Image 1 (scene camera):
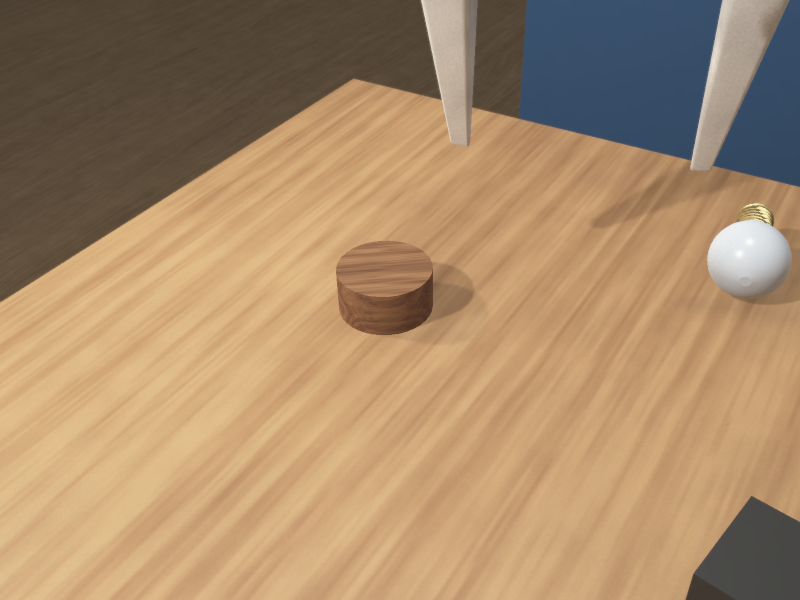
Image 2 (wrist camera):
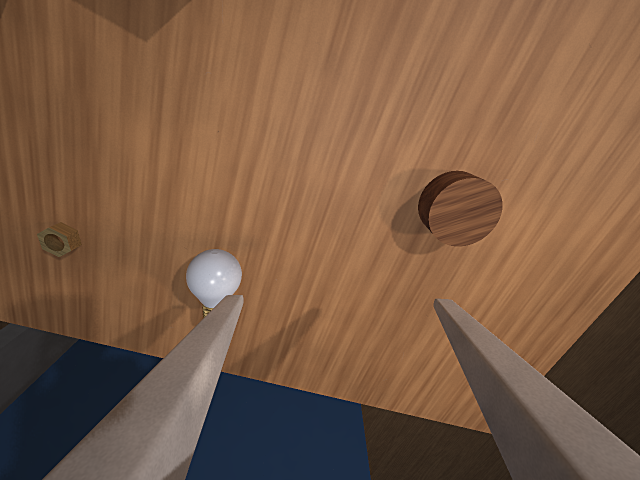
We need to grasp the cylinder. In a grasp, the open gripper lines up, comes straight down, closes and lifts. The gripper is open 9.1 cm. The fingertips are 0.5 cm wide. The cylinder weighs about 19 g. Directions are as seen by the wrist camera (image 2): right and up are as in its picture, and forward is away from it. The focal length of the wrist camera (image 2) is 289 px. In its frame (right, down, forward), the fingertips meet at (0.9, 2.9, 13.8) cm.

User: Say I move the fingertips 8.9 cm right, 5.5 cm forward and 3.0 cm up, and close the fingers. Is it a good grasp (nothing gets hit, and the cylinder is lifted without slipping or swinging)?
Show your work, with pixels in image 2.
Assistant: Open fingertips: (399, 237) and (535, 240)
Their height above the table: 0.9 cm
Way in: clear.
The fingers overlap it by 1.2 cm from their tips.
They only catch its edge, so the first finger pushes it aside.
Answer: No.
